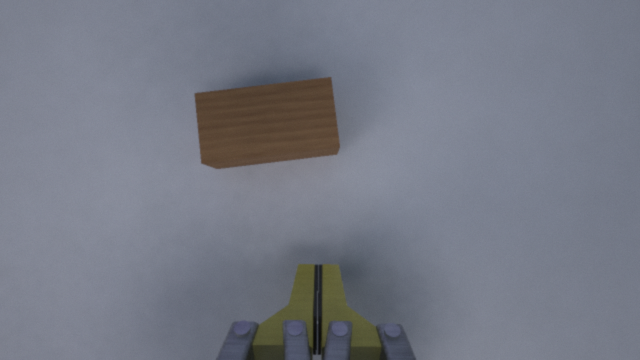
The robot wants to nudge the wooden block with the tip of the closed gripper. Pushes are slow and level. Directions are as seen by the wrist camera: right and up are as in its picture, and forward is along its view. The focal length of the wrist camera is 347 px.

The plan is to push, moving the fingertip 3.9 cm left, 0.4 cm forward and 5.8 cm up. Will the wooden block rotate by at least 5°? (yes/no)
yes
